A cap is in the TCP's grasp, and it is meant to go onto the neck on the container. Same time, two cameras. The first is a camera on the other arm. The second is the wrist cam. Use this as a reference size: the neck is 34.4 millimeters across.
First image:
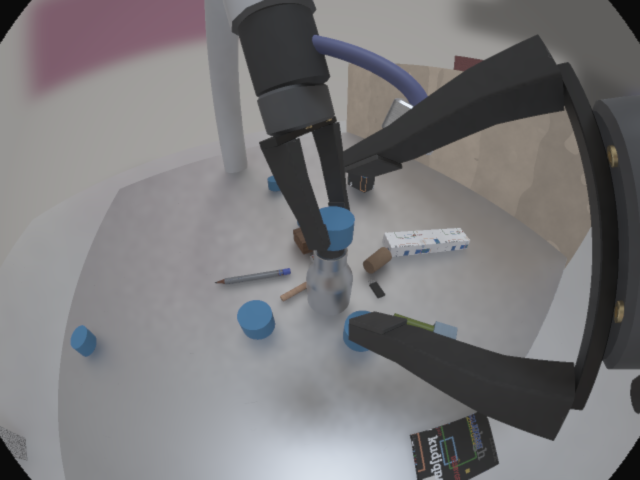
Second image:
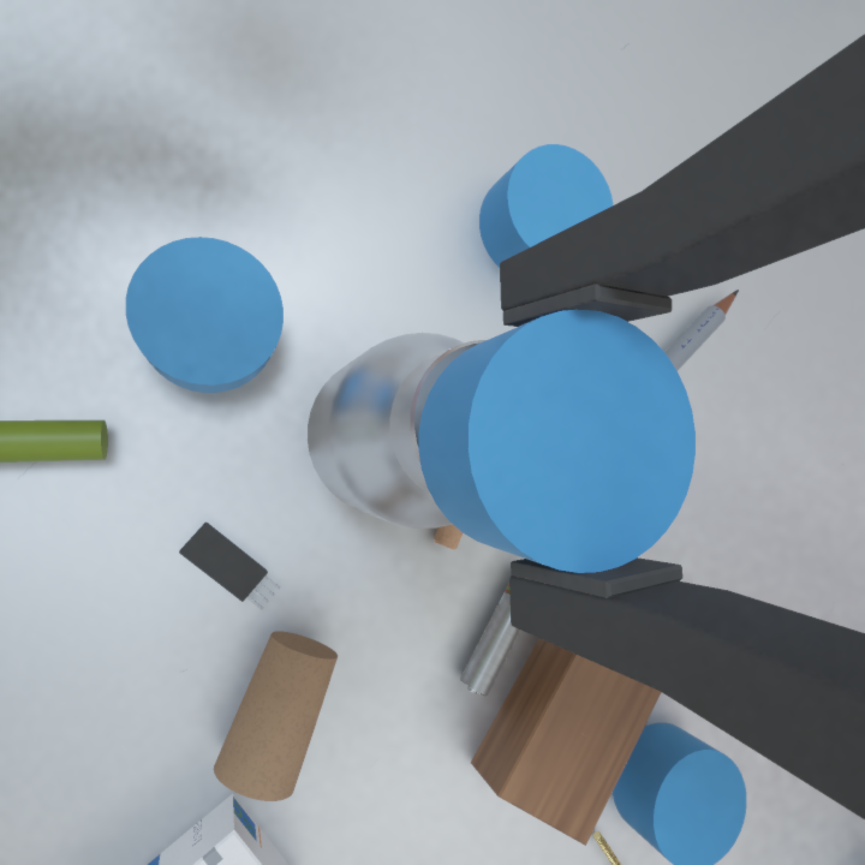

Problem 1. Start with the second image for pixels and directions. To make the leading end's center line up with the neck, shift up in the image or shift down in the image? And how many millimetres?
Up, 4 mm
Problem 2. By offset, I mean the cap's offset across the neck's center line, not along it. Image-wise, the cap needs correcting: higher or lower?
Higher
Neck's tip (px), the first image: [330, 248]
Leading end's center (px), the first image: [332, 237]
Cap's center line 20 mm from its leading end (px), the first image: [333, 220]
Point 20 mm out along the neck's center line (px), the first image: [331, 233]
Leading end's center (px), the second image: [519, 442]
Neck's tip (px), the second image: [491, 422]
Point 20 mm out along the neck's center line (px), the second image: [539, 417]
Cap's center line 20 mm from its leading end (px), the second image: [578, 440]
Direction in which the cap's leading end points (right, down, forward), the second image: [-0.33, 0.04, 0.94]
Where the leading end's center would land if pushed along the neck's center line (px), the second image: [493, 443]
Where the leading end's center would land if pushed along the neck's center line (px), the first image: [332, 246]
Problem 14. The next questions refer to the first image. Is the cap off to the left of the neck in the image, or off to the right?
It's off to the right.
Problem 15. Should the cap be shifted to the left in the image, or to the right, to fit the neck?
It should be shifted to the left.
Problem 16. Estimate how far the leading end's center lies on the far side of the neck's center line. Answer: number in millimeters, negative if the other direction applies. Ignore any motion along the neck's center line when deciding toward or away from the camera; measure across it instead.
4
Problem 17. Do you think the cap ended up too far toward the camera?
No
